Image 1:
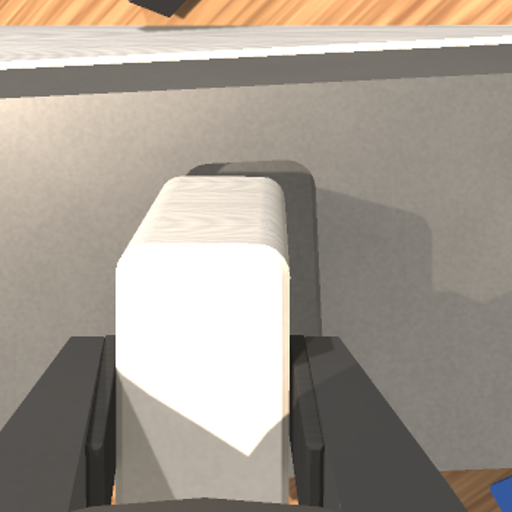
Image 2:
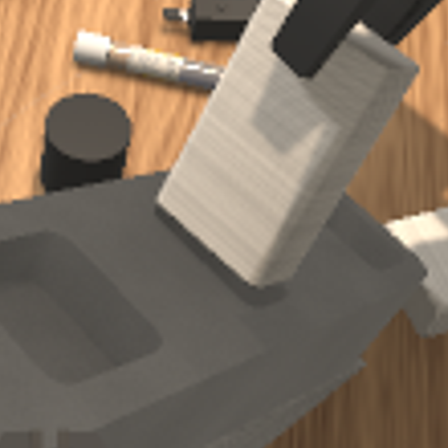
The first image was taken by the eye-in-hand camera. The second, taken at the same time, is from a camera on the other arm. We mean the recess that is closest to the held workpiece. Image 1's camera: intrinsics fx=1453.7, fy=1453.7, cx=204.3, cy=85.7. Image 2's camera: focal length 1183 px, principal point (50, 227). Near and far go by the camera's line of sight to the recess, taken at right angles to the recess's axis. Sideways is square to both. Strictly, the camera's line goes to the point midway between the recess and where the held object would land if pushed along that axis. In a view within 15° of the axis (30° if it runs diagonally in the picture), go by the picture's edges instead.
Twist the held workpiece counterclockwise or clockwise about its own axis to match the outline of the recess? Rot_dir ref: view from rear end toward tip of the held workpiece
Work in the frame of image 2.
Counterclockwise

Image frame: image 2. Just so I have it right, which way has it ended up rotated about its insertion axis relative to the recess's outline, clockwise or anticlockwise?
Clockwise

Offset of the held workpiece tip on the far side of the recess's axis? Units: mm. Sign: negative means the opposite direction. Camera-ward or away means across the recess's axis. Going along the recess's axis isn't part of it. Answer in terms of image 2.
-4.0

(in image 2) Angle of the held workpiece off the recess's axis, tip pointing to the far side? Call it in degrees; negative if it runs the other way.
0

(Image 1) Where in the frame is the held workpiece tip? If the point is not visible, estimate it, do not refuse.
(221, 299)

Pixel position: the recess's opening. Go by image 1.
(252, 287)

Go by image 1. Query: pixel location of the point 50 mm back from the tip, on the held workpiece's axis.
(205, 398)

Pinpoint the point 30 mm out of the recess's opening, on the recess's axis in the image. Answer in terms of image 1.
(255, 355)

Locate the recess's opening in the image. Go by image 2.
(220, 251)

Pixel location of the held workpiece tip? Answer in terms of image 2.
(222, 238)

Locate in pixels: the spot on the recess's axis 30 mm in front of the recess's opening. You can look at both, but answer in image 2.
(289, 154)

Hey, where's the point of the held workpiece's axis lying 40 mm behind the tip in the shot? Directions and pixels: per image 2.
(305, 94)

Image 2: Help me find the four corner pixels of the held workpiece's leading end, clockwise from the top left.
(154, 201), (194, 193), (290, 277), (253, 288)

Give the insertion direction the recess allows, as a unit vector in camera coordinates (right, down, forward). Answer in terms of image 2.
[-0.44, 0.74, 0.52]

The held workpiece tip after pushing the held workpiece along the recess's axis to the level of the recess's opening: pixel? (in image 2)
(211, 254)

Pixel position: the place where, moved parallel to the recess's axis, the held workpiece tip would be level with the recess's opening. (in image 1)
(222, 289)

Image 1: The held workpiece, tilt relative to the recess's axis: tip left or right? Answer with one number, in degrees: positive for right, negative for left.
1
